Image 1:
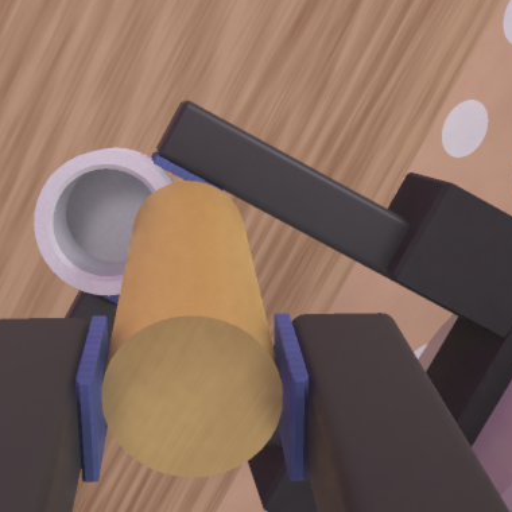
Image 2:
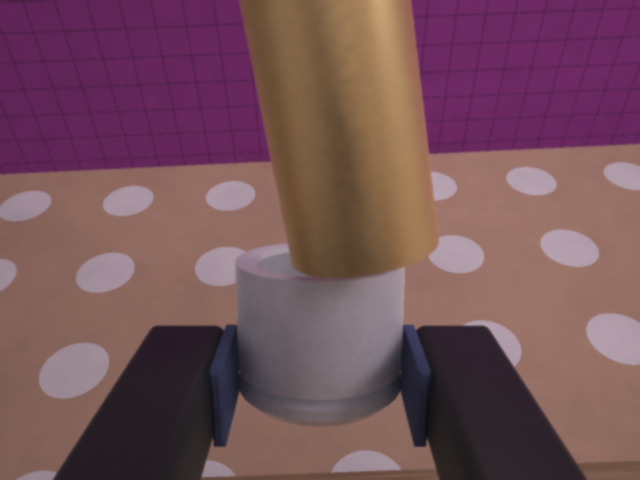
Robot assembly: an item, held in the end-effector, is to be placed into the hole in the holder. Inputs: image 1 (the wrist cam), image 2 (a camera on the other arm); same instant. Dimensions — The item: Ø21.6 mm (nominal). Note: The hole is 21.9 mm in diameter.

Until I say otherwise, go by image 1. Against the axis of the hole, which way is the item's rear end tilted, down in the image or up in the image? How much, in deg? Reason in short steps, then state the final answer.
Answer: Leading end at x=188, y=234
50 mm back along its center line: x=191, y=360
If it were straight, that would be at x=189, y=287
The difference has a component of 74.8 px down in the image
At about 7.6 px/mm, that's 74.8 / 7.6 = 9.8 mm
Its rear end leans asin(9.8 / 50) = 11° that way, so its leading end points up in the image
Answer: down, 11°

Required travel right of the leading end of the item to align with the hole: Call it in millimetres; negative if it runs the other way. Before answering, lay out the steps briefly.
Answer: Leading end at x=188, y=234, hole at x=106, y=223
Gap along the axis ≈ 5.1 mm
Pushed straight in, it lands at x=188, y=231
Its miss has a component of 81.9 px right
Scale that way ≈ 5.01 px/mm
Offset = 81.9 / 5.01 = 16.3 mm
Answer: -16.3

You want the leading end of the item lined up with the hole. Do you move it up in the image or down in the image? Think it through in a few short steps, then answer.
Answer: Leading end at x=188, y=234, hole at x=106, y=223
Gap along the axis ≈ 5.1 mm
Pushed straight in, it lands at x=188, y=231
Its miss has a component of 7.7 px down in the image
Scale that way ≈ 4.98 px/mm
Offset = 7.7 / 4.98 = 1.5 mm
Answer: up
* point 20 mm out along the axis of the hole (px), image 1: x=94, y=237
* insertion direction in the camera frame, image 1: [0.03, -0.08, 1.00]
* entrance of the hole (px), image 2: x=320, y=258
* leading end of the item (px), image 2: x=364, y=249
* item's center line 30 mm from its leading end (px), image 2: x=329, y=34
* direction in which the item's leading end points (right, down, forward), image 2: [0.17, 0.94, 0.29]
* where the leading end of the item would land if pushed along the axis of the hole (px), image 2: x=363, y=282

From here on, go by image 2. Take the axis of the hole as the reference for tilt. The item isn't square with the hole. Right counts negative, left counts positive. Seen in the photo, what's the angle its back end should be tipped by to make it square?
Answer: -10°
